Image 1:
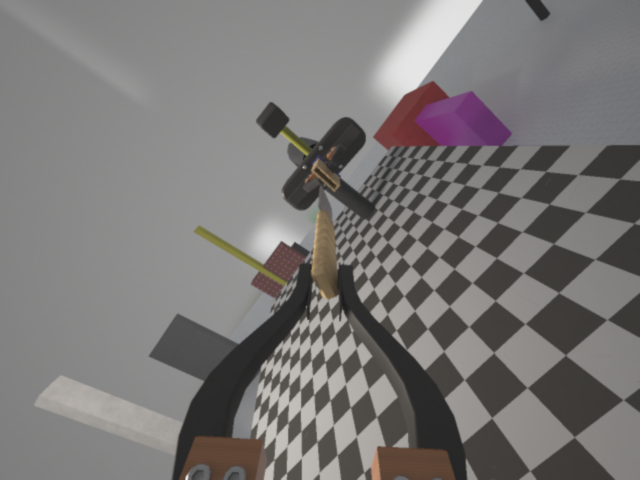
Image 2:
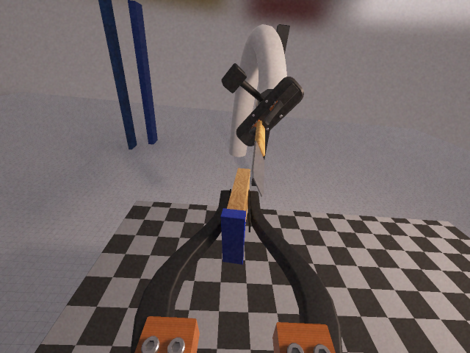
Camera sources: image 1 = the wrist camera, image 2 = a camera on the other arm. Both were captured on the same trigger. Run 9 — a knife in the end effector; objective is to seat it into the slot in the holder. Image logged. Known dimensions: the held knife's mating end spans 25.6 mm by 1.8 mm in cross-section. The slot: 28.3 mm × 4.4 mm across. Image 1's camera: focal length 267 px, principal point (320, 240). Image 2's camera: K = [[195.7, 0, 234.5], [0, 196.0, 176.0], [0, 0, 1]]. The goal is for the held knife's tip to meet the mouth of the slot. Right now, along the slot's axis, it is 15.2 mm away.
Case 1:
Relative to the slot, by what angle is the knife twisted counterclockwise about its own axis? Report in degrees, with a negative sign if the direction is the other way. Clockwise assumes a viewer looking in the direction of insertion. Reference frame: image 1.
-25
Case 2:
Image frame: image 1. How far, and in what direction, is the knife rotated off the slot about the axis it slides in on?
25 degrees clockwise
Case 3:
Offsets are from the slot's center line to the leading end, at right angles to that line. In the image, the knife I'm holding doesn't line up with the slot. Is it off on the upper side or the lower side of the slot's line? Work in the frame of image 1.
lower
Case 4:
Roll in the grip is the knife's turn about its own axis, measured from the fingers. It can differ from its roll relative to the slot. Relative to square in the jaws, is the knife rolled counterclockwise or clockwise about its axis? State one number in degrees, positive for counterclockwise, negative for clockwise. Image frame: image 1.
25
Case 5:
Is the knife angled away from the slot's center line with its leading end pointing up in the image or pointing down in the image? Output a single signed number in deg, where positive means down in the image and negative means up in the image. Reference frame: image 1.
1
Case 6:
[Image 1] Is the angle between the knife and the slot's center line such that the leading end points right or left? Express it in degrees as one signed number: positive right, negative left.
-1
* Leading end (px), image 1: (326, 195)
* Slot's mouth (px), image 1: (325, 178)
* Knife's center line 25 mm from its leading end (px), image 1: (326, 203)
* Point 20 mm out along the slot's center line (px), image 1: (325, 182)
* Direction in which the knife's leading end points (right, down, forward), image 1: [0.02, -0.41, 0.91]
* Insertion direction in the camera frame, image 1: [0.04, -0.43, 0.90]
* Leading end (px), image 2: (257, 187)
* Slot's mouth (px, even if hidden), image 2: (243, 187)
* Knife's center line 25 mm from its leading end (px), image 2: (258, 171)
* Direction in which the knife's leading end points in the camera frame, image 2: [-0.13, 0.53, -0.84]
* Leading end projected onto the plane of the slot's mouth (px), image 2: (256, 199)
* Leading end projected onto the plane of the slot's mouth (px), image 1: (326, 191)
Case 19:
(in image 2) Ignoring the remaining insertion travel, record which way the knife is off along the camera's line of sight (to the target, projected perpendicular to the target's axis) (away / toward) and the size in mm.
Away, 9.2 mm
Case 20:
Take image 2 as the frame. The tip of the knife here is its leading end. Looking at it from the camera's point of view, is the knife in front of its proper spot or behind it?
behind
